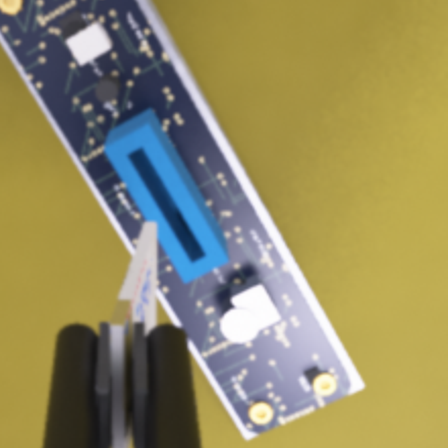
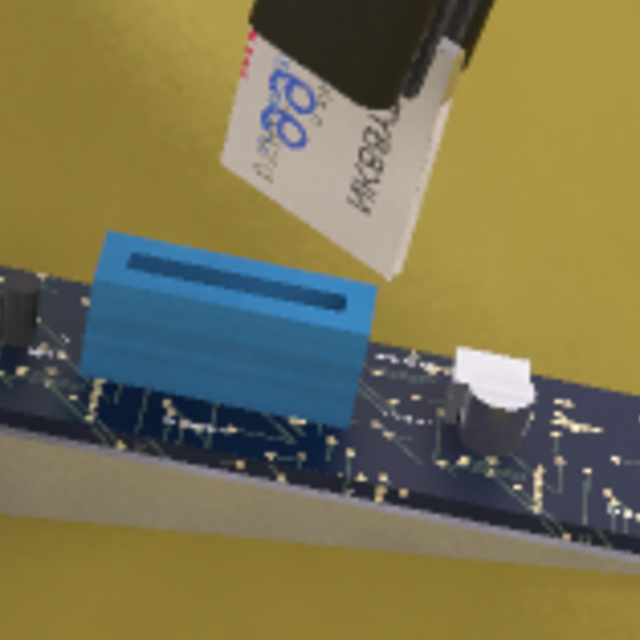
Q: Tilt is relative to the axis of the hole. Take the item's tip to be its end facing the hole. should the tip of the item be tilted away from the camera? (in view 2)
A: no
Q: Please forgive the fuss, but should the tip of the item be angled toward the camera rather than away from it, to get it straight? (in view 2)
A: Yes
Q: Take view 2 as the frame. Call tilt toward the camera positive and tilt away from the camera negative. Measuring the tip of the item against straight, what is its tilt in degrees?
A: -8°
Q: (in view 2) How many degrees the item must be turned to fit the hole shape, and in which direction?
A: 31° counterclockwise
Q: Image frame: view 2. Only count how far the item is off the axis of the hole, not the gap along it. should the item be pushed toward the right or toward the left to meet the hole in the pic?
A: toward the left
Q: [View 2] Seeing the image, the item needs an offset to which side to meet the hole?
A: The left
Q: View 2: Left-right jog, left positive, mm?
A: 6.5 mm
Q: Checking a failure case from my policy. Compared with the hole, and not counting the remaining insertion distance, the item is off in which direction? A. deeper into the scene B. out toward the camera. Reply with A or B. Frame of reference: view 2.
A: B
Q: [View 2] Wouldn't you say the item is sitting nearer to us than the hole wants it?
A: Yes
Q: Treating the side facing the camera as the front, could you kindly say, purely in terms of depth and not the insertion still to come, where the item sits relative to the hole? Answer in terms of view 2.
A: In front of it
